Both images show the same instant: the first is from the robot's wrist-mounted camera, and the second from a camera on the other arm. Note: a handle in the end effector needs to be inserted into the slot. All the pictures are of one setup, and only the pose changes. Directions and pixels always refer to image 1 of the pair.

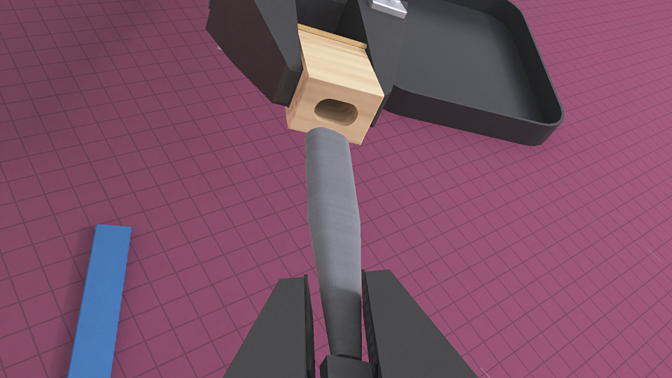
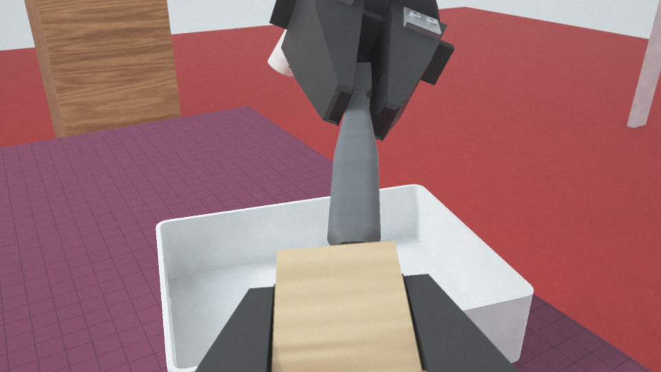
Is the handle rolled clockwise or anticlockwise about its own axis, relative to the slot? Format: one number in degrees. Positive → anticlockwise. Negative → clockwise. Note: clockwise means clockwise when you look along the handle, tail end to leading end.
-2

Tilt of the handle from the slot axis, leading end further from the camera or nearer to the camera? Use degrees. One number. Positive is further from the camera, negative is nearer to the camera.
+3
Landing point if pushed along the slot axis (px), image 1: [321, 115]
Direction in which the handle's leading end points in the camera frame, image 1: [-0.06, -0.63, 0.78]

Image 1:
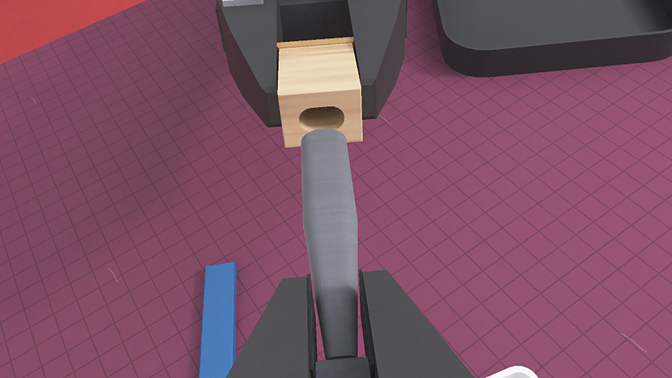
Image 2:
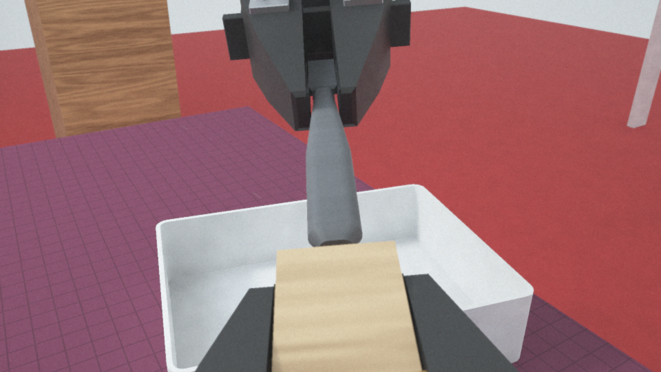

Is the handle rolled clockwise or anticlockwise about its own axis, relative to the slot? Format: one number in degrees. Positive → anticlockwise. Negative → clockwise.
0

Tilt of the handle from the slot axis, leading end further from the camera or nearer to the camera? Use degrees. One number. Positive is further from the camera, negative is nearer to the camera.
0

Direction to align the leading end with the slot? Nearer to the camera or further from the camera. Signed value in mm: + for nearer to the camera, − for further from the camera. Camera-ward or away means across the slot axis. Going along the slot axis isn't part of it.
0.0
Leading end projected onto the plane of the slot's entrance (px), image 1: [321, 119]
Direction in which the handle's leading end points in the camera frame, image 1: [-0.06, -0.63, 0.78]
